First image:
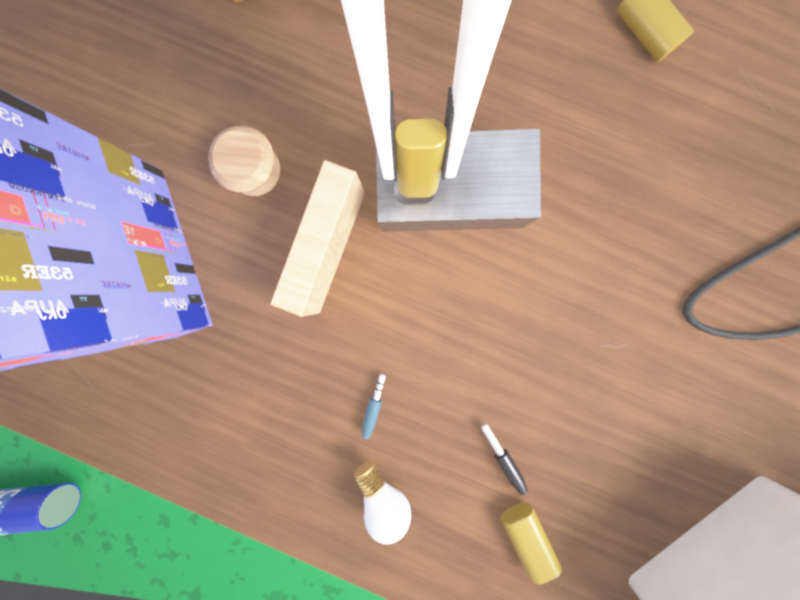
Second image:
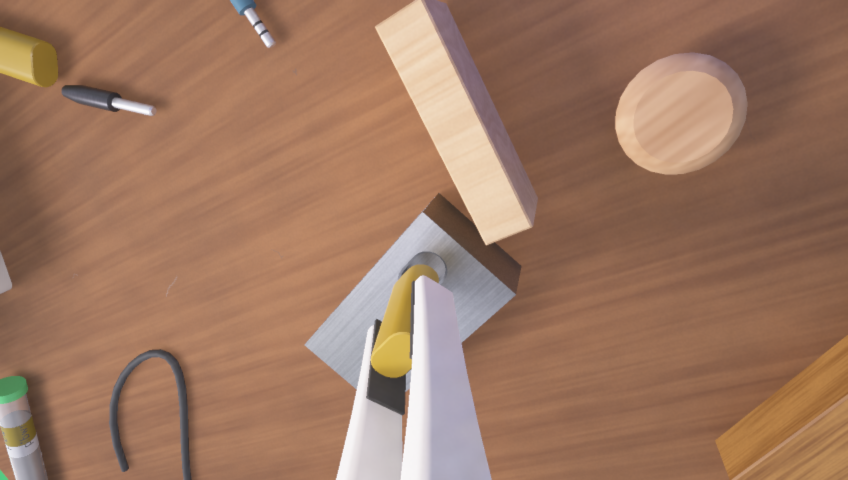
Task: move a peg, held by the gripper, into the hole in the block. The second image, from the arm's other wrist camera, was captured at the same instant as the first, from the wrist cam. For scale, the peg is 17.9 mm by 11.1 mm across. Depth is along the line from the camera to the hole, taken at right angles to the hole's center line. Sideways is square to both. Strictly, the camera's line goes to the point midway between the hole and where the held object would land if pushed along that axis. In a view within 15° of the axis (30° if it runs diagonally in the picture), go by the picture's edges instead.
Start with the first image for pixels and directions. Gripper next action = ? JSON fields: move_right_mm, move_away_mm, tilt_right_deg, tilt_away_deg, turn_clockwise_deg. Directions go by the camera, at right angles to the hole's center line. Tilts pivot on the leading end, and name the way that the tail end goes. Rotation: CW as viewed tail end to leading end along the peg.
{"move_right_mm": -1.1, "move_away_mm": -0.1, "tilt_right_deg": 0, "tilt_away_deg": -10, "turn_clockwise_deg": 0}

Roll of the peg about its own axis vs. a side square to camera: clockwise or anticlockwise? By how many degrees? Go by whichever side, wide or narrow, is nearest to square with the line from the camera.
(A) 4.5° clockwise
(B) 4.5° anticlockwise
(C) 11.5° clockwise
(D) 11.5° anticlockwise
B
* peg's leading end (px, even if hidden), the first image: [417, 186]
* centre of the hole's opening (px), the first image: [414, 190]
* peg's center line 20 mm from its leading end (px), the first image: [419, 159]
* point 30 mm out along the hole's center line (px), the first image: [416, 162]
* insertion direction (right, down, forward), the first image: [0.03, -0.02, 1.00]
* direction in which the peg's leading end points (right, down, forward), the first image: [0.02, 0.16, 0.99]
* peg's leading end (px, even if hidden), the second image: [415, 284]
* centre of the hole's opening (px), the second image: [422, 275]
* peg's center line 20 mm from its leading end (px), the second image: [406, 322]
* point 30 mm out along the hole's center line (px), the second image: [394, 320]
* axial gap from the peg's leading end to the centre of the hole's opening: 5.3 mm
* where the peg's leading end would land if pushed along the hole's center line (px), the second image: [420, 277]
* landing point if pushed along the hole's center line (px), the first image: [417, 190]

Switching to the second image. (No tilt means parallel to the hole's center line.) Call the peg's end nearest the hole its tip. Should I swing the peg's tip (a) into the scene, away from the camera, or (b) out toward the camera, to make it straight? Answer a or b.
a

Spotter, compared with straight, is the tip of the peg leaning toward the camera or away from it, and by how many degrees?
Toward the camera, 2.5°
